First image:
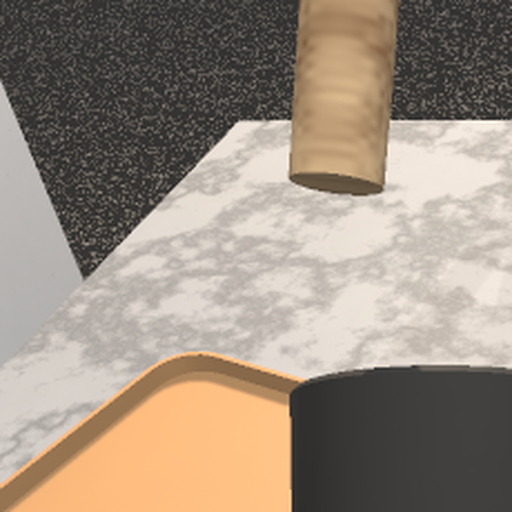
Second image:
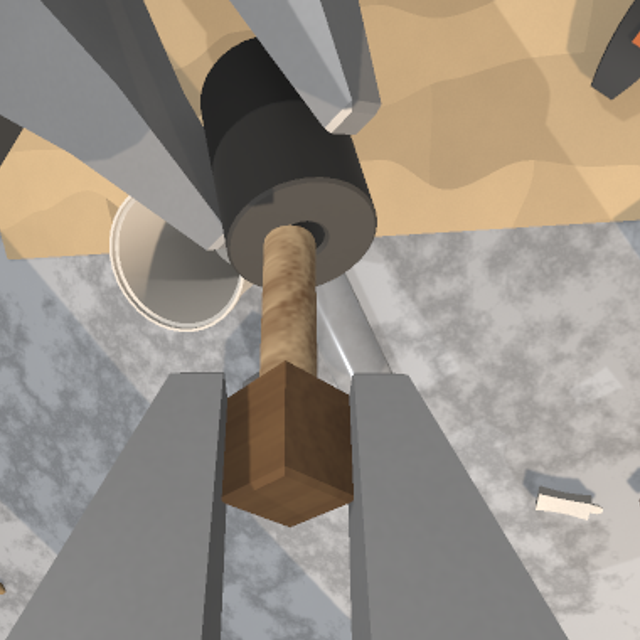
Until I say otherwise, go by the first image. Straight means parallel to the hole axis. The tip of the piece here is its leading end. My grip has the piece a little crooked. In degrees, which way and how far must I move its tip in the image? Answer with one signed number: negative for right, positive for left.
-5.7°
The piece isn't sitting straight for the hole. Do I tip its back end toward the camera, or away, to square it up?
Away
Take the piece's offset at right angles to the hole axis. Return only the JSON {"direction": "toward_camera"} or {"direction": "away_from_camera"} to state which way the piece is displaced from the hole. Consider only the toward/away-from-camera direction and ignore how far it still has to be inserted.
{"direction": "toward_camera"}
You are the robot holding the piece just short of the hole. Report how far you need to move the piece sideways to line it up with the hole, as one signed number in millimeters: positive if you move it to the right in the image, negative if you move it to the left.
+6 mm
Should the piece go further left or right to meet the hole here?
right
